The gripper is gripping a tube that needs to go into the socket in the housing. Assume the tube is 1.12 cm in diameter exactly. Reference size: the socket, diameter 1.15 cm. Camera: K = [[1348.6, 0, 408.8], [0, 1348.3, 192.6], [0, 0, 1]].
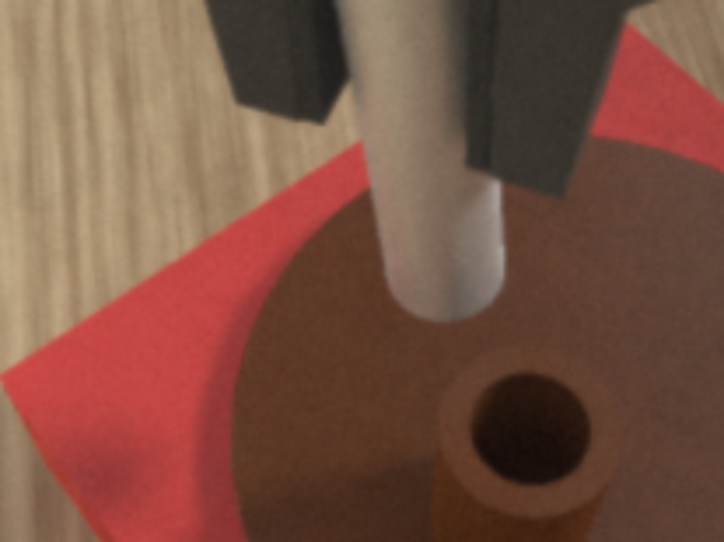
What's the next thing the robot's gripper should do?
Swing the tube's back end 7° right and 3° closer to the camera, pivoting on its tip. Shift the tube 10.2 mm right and 12.4 mm closer to the camera. Then push it straight in.
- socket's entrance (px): (530, 428)
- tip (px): (445, 271)
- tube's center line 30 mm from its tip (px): (420, 61)
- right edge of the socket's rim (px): (591, 438)
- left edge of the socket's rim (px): (469, 418)
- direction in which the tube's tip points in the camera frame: [0.09, 0.59, 0.80]
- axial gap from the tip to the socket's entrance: 5.0 mm
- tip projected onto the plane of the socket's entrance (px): (443, 296)
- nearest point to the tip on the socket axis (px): (535, 406)
